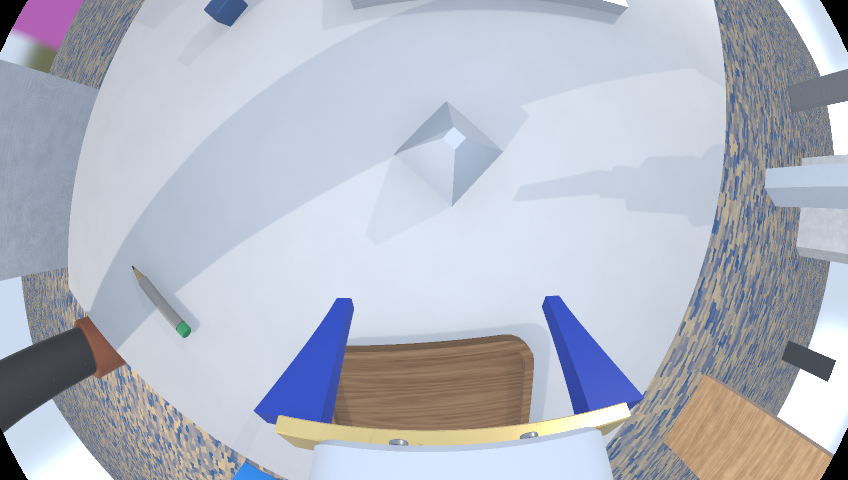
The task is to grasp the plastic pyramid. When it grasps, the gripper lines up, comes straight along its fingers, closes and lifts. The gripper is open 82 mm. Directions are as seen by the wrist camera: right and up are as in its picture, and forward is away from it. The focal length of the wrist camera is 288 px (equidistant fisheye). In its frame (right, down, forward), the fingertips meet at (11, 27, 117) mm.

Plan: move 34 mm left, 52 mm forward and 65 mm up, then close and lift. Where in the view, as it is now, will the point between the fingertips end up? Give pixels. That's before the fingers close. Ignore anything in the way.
(385, 176)

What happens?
A finger hits the plastic pyramid on the way in.
